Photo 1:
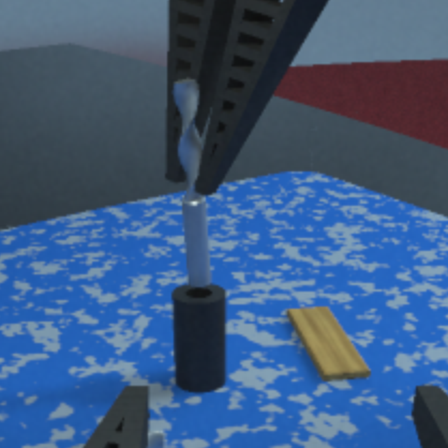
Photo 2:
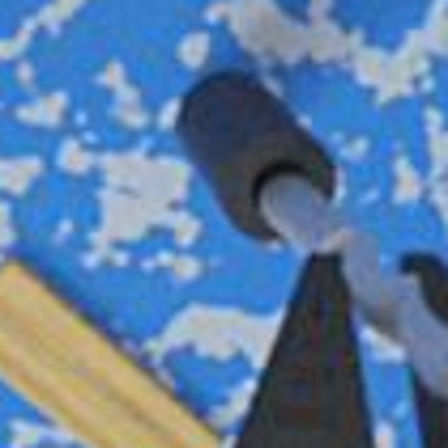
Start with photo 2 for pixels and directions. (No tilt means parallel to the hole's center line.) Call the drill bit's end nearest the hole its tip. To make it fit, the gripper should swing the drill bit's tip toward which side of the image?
Left
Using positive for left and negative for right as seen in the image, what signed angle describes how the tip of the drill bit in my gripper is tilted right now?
-2°
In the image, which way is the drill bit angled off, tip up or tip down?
Tip down
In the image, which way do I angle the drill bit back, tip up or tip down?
Tip up
